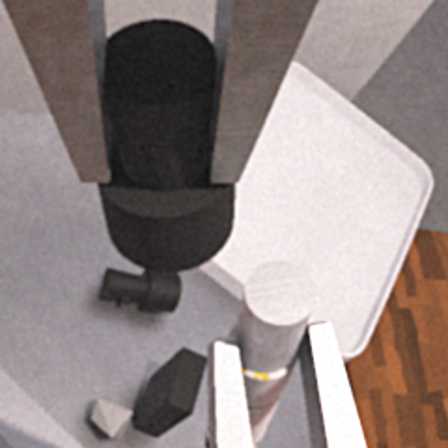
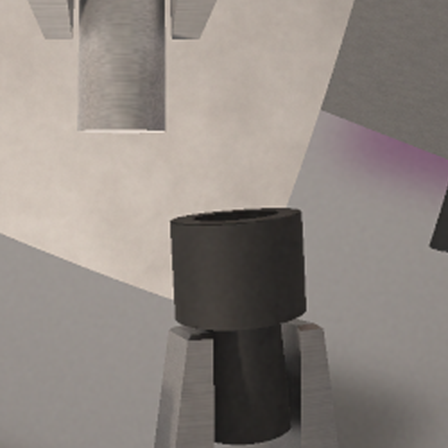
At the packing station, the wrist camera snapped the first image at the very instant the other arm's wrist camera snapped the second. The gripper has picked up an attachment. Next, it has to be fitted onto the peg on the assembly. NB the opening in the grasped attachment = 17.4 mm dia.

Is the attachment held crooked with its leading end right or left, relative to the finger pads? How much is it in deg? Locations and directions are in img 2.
left, 4 degrees
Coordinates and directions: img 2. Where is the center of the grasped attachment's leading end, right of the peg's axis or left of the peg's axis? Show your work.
Leading end at x=235, y=215, peg at x=121, y=131
Gap along the axis ≈ 16.7 mm
Pushed straight on, it lands at x=235, y=133
Its miss has a component of 113.9 px right
Scale that way ≈ 5.23 px/mm
Offset = 113.9 / 5.23 = 21.8 mm
Final answer: right
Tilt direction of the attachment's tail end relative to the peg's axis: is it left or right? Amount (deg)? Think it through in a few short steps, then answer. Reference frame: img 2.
Leading end at x=235, y=215
30 mm back along its center line: x=242, y=357
If it were straight, that would be at x=233, y=358
The difference has a component of 9.1 px right
At about 4.93 px/mm, that's 9.1 / 4.93 = 1.8 mm
Its tail end leans asin(1.8 / 30) = 3° that way, so its leading end points left
Final answer: right, 3 degrees
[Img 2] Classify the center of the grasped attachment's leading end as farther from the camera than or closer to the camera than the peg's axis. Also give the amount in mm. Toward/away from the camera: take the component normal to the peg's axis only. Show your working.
Img 2: leading end at x=235, y=215, peg at x=121, y=131
Img 1: leading end at x=170, y=217, peg at x=280, y=291
Let g be the gap along the axis, d the offset away from img 2's camera, and s the offset to the right in img 2
s ≈ 21.8 mm
In img 2 it looks 17.1 mm out along the axis: 1.0 g + 0.04 d = 17.1
In img 1 it looks 8.1 mm out along the axis: 0.48 g + 0.74 d - 0.48 s = 8.1
Solving: g = 16.5 mm, d = 14.4 mm
Final answer: farther, 14.4 mm
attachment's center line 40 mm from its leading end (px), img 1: x=158, y=84
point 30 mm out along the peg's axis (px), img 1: x=303, y=218
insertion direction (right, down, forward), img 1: [0.03, 0.65, 0.76]
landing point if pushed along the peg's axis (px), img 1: x=169, y=257
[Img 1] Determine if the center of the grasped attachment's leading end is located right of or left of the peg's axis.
left
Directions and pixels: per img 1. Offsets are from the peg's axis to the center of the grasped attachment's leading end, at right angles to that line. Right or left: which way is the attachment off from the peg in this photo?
It's off to the left.
